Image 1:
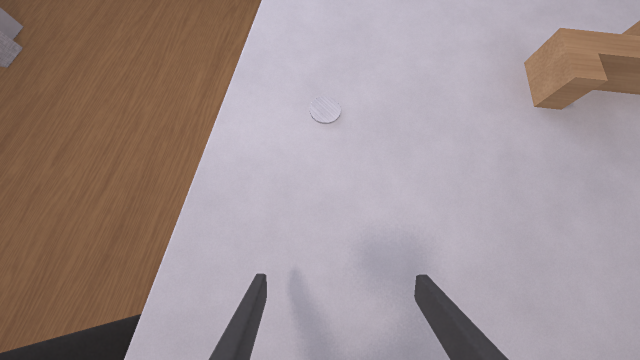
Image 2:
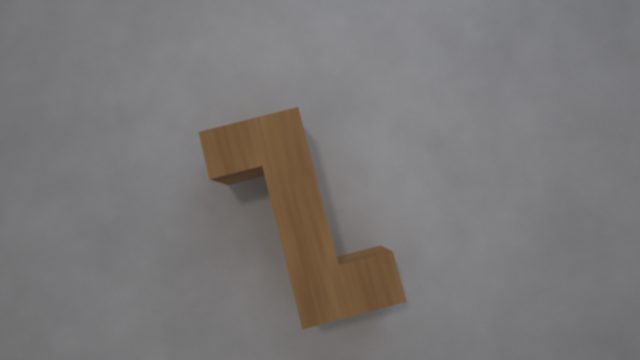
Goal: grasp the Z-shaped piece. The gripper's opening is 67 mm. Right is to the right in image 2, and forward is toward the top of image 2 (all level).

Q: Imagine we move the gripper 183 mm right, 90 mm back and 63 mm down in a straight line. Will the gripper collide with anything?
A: Yes.
